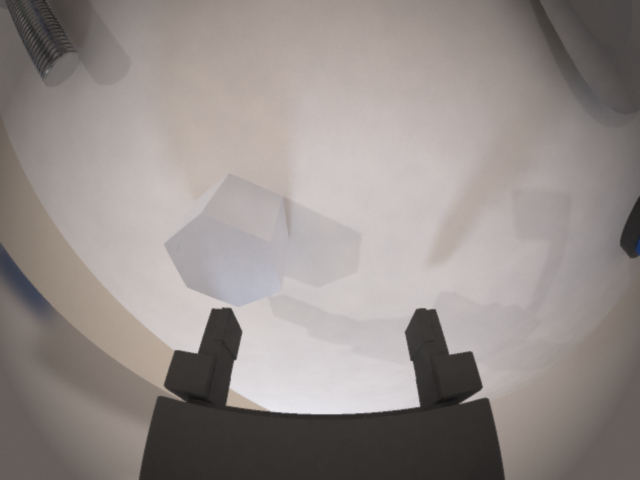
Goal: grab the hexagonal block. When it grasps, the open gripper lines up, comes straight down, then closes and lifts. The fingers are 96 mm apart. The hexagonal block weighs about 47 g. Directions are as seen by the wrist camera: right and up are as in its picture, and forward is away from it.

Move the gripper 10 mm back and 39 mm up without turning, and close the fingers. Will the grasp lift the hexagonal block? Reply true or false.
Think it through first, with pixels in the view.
Open fingertips: (227, 252) and (418, 253)
Their height above the table: 6 mm
Way in: a finger hits the hexagonal block at (203, 271).
Answer: false

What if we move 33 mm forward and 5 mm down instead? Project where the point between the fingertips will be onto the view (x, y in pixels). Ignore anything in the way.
(323, 314)

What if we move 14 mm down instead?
(323, 346)

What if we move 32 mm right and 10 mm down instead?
(381, 339)

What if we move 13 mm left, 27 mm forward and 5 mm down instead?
(302, 317)

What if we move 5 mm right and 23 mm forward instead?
(330, 311)
